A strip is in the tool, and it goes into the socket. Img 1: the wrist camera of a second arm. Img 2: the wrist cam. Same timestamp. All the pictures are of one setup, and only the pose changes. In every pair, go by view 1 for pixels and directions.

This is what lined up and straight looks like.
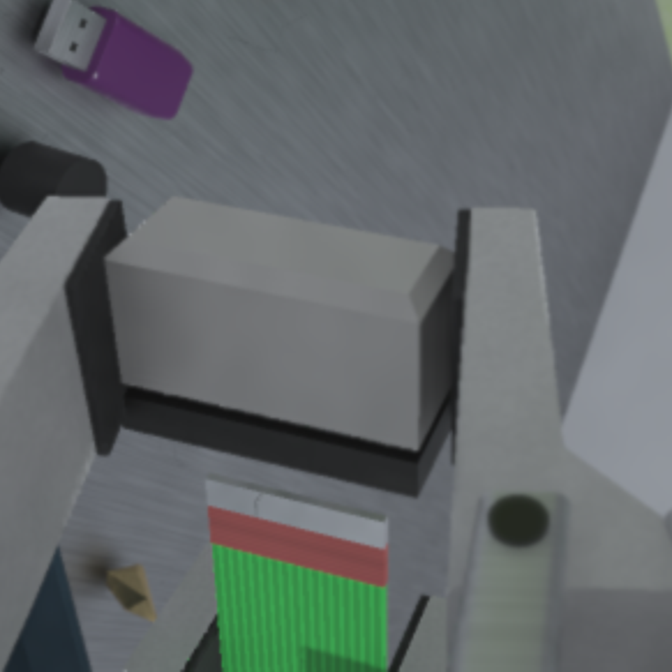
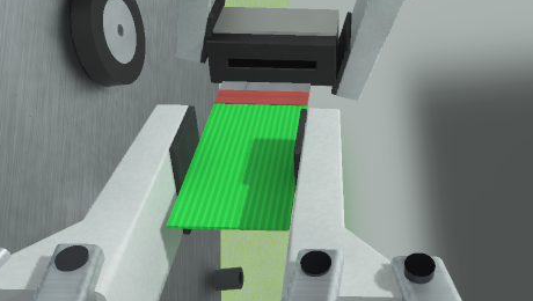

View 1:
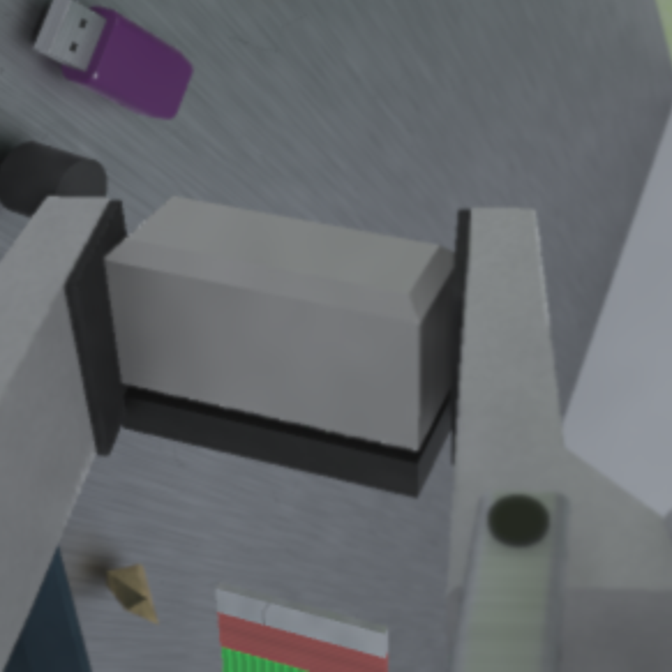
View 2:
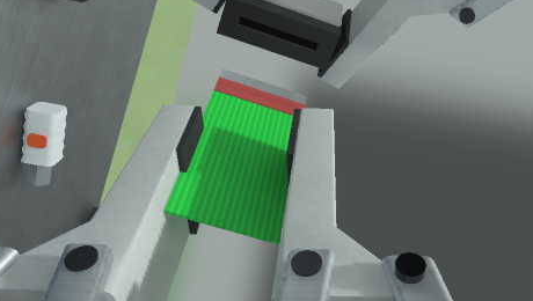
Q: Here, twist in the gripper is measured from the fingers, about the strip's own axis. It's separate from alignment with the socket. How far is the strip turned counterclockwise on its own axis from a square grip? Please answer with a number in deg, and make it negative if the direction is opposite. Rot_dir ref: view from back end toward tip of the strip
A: -20

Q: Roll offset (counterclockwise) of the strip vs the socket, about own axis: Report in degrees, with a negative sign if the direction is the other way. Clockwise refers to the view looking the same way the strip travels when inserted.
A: 0

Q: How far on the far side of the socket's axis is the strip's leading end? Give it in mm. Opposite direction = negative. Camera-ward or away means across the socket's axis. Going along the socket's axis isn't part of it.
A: 0

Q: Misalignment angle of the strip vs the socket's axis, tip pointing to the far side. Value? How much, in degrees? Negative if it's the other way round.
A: 0

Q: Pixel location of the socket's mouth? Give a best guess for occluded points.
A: (291, 427)

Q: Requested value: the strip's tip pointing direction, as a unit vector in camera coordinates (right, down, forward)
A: [0.04, -0.90, -0.43]

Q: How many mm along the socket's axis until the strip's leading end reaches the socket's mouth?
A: 28 mm

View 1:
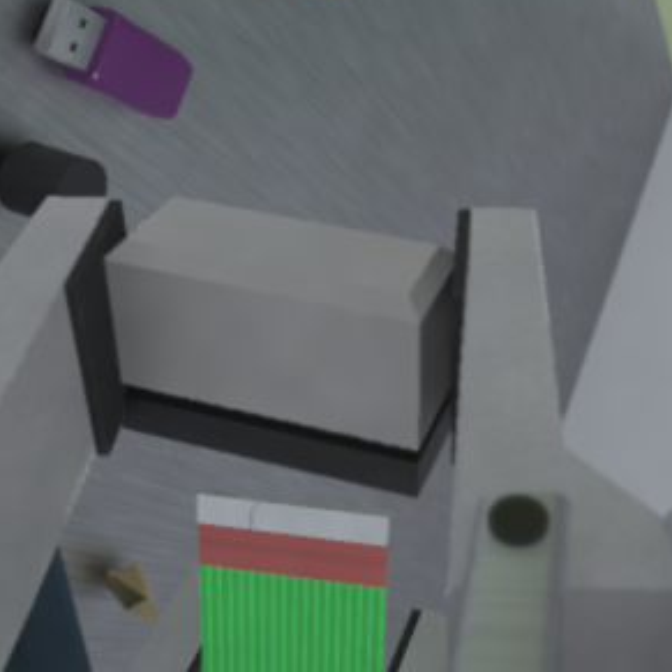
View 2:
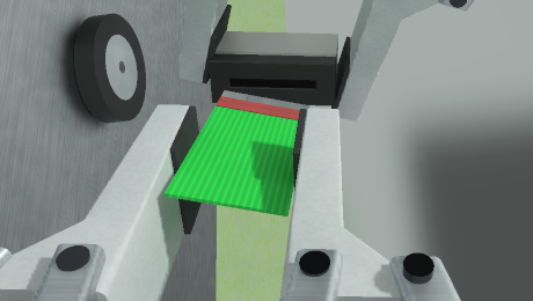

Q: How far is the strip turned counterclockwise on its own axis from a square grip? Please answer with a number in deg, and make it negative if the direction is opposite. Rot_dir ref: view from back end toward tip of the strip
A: -10

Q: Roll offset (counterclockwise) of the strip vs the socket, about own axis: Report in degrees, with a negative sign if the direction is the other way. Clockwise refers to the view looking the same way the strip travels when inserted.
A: -10

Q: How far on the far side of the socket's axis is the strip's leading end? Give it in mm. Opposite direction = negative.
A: -1

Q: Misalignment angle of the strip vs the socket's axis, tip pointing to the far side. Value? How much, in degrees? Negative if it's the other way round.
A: 5

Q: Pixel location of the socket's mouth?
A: (291, 427)

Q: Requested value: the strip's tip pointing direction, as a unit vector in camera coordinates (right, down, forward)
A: [0.06, -0.94, -0.34]

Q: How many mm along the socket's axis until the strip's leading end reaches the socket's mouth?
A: 10 mm

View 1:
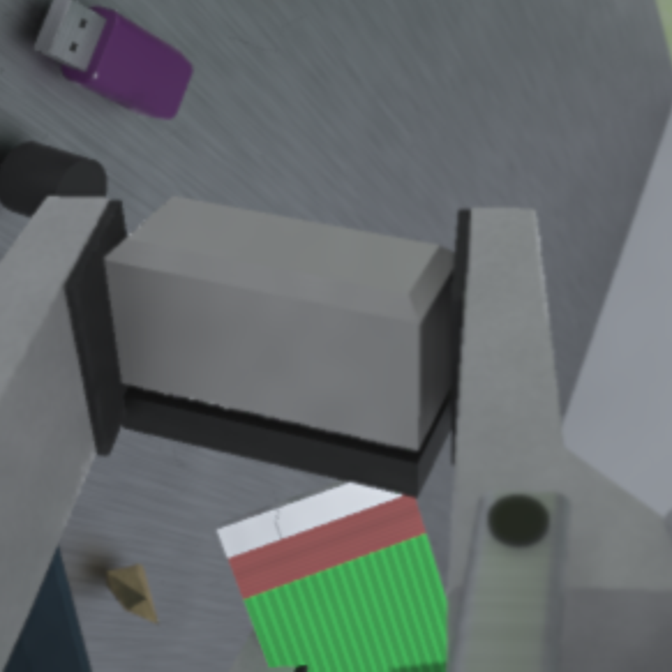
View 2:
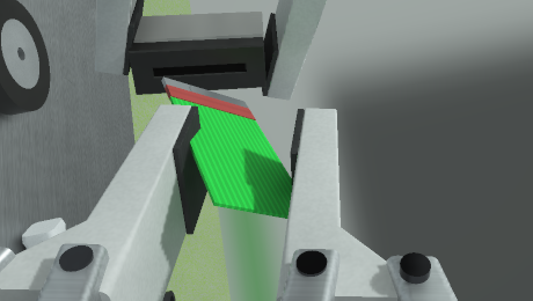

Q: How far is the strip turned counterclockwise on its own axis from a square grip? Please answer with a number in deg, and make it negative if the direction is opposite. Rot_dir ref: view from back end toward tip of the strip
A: -30

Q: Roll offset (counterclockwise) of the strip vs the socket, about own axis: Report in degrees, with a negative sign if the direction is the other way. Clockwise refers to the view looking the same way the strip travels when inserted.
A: -31

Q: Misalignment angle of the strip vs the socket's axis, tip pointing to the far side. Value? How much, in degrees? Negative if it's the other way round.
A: 9

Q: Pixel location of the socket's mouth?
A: (291, 427)

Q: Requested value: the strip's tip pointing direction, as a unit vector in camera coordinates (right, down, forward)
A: [-0.23, -0.92, -0.32]

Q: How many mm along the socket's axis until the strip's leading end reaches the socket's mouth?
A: 10 mm

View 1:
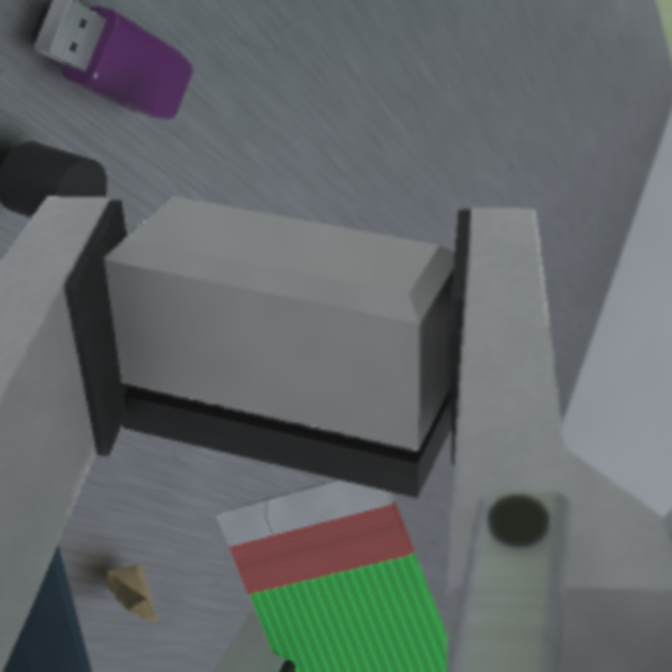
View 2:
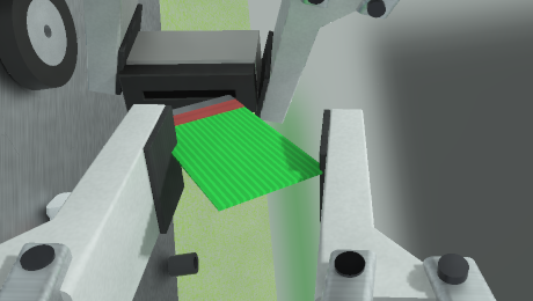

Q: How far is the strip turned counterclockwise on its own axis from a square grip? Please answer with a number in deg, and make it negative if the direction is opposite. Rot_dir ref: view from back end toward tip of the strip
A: 6

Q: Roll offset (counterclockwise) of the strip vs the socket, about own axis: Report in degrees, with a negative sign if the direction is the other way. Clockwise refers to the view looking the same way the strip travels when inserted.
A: 0

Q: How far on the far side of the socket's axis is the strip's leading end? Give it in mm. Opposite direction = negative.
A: -2

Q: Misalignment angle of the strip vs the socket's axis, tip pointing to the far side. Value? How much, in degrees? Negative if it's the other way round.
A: 28

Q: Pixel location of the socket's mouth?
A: (291, 427)

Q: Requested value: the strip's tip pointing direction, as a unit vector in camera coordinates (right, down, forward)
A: [-0.37, -0.93, -0.02]

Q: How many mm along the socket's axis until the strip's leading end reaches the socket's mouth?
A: 8 mm
